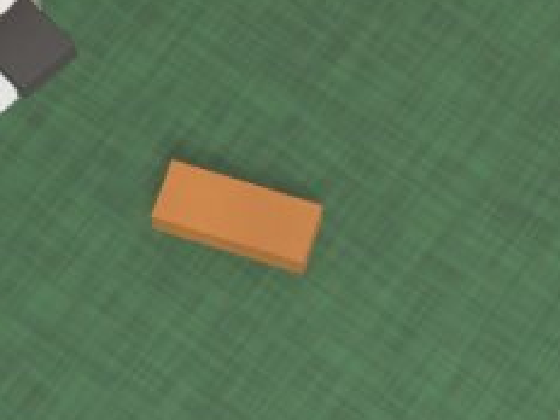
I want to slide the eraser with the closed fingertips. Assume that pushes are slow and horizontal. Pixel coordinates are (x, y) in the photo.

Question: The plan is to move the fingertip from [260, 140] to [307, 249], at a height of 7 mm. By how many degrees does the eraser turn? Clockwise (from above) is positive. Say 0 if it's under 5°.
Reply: 33
